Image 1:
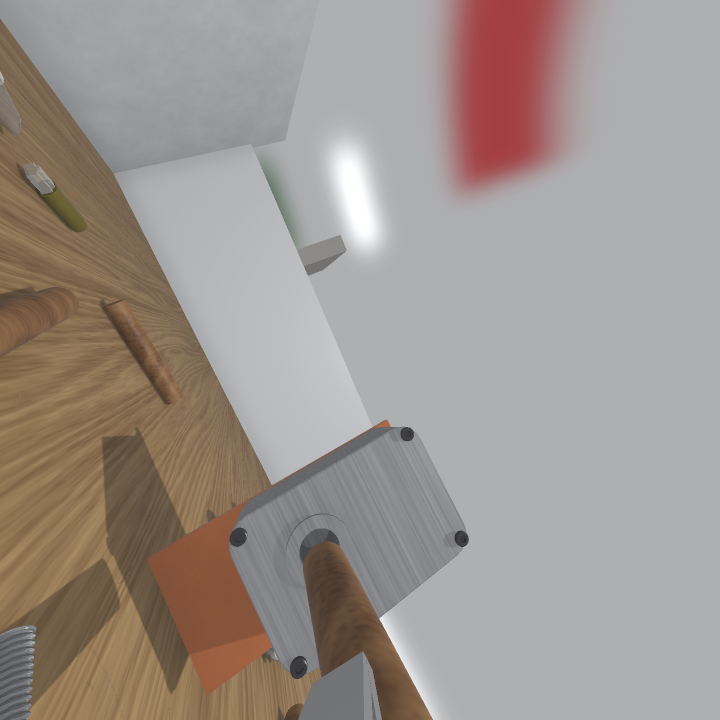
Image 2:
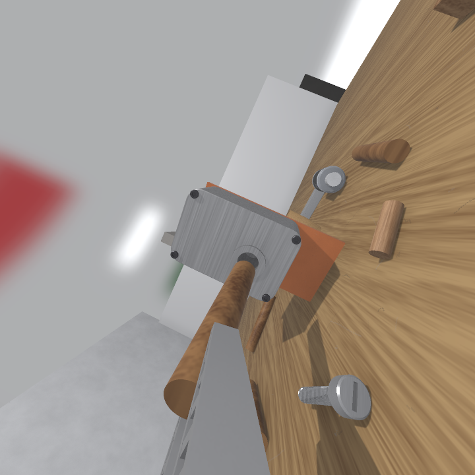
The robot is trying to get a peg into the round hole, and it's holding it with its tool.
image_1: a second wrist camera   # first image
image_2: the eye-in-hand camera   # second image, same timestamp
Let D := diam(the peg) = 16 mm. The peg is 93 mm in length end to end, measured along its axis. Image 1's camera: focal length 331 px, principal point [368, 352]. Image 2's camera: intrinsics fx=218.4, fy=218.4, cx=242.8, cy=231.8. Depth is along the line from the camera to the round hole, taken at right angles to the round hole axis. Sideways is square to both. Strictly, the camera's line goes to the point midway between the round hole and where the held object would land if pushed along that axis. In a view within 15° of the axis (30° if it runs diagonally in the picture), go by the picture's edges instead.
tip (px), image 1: [325, 565]
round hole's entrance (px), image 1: [320, 550]
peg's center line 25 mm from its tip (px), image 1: [336, 597]
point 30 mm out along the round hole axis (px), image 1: [330, 581]
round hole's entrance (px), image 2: [247, 262]
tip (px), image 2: [244, 271]
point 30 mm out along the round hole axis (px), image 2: [239, 280]
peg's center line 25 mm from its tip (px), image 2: [236, 289]
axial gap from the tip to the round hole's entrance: 15.9 mm
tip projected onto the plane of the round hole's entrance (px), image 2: [247, 262]
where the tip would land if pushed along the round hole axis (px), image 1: [319, 550]
